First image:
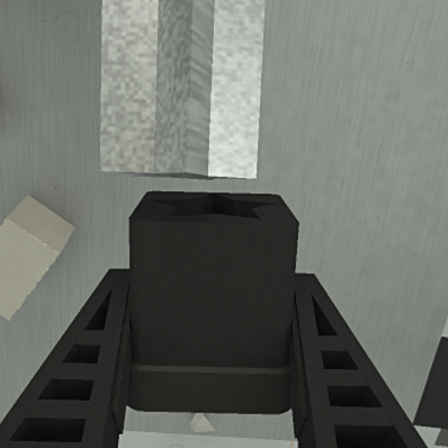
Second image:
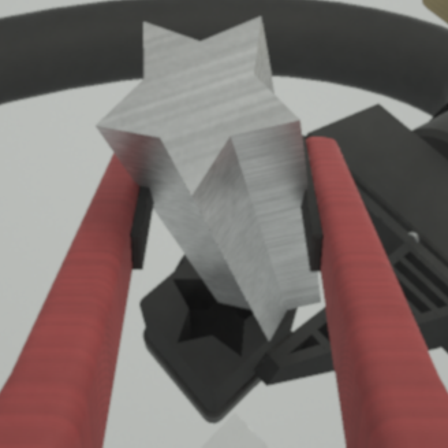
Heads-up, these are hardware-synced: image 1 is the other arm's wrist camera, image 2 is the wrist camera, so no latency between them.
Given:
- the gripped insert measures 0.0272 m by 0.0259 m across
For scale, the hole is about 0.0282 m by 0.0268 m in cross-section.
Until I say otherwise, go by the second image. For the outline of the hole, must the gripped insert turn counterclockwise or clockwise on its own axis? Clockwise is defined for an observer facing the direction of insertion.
Counterclockwise
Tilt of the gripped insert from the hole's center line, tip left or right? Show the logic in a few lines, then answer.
Tip at (269, 285)
50 mm back along its center line: (249, 230)
If it were straight, that would be at (282, 204)
The difference has a component of 31.7 px left
At about 4.78 px/mm, that's 31.7 / 4.78 = 6.6 mm
Its tail end leans asin(6.6 / 50) = 8° that way, so its tip points right
Final answer: Right
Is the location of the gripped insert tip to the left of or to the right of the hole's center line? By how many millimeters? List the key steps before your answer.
Tip at (269, 285), hole at (218, 305)
Gap along the axis ≈ 7.6 mm
Pushed straight in, it lands at (267, 294)
Its miss has a component of 48.2 px right
Scale that way ≈ 3.65 px/mm
Offset = 48.2 / 3.65 = 13.2 mm
Final answer: Right, 13.2 mm
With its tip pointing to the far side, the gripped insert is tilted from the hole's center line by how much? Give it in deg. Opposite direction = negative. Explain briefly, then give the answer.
If it were straight, the gripped insert would be seen about 20° from end-on
It's seen about 13° from end-on
Its tail end leans 20 - 13 = 7° to the near side, so its tip points to the far side
Final answer: 7
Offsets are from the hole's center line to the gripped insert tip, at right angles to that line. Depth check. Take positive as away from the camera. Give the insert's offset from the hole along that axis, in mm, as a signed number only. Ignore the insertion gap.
+4.4
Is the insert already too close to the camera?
No
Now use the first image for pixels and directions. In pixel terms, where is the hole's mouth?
(213, 205)
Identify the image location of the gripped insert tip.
(177, 176)
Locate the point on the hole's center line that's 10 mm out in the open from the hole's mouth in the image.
(214, 156)
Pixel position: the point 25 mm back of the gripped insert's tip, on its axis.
(181, 31)
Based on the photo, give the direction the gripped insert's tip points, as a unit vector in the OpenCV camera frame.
[-0.04, 0.99, 0.13]
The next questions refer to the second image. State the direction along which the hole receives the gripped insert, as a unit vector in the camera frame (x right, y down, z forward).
[-0.01, 0.57, 0.82]
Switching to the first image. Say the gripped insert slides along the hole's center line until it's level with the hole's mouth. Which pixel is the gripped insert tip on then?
(176, 217)
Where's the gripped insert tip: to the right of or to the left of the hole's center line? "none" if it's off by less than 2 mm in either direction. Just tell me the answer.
Left
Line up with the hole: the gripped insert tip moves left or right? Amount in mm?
Right, 7.2 mm
